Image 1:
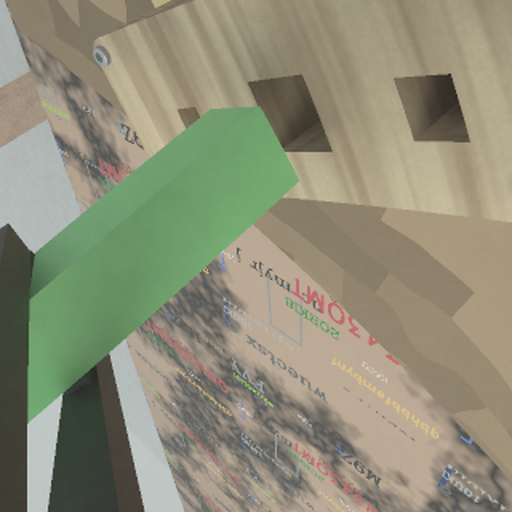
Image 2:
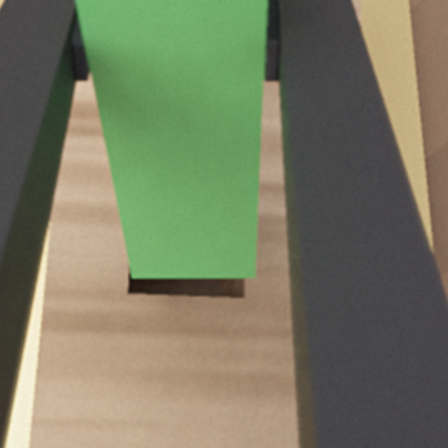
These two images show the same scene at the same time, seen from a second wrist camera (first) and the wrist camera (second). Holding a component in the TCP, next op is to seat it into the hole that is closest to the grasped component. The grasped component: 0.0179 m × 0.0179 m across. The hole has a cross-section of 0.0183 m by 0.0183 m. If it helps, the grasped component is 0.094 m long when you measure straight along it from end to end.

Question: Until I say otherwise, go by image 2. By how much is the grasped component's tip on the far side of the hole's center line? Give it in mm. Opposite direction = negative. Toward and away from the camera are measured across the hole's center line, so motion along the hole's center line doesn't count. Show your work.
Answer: Image 2: leading end at (194, 220), hole at (187, 238)
Image 1: leading end at (254, 143), hole at (289, 115)
Let g be the gap along the axis, d the offset away from image 2's camera, and s the offset to the right in image 2
s ≈ 0.4 mm
In image 2 it looks 2.8 mm out along the axis: 0.33 g + 0.95 d = 2.8
In image 1 it looks 9.5 mm out along the axis: 0.78 g + 0.53 d - 0.34 s = 9.5
Solving: g = 13.5 mm, d = -1.8 mm
=> -1.8

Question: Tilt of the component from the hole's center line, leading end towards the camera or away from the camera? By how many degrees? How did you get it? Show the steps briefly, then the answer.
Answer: Leading end at (194, 220)
50 mm back along its center line: (182, 38)
If it were straight, that would be at (234, 67)
The difference has a component of 16.6 px away from the camera
At about 7.86 px/mm, that's 16.6 / 7.86 = 2.1 mm
Its back end leans asin(2.1 / 50) = 2° that way, so its leading end points towards the camera
=> 2° towards

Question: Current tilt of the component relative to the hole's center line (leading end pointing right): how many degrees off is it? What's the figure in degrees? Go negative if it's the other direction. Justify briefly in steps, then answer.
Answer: Leading end at (194, 220)
50 mm back along its center line: (182, 38)
If it were straight, that would be at (234, 67)
The difference has a component of 57.3 px left
At about 8.89 px/mm, that's 57.3 / 8.89 = 6.4 mm
Its back end leans asin(6.4 / 50) = 7° that way, so its leading end points right
=> 7

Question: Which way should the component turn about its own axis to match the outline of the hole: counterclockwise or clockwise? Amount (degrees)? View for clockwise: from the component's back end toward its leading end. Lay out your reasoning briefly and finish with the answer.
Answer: Across its leading end, its midline runs from (135, 220) to (254, 220)
Matched to the hole, that would run from (135, 220) to (254, 220)
So it's rolled about 0°
=> 0°
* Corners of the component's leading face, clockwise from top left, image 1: (210, 108), (259, 106), (299, 180), (249, 174)
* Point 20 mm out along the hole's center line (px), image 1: (227, 158)
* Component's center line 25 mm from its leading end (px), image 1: (169, 216)
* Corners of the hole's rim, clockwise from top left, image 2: (133, 181), (244, 186), (244, 298), (127, 293)
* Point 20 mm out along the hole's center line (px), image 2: (199, 193)
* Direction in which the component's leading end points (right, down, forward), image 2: [0.00, 0.60, 0.80]
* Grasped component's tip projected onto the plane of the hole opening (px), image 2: (187, 248)
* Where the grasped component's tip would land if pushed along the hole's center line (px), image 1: (294, 115)

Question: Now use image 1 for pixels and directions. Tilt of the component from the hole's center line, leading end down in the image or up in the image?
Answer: Up

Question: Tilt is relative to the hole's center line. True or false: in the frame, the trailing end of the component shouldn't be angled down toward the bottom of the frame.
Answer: True
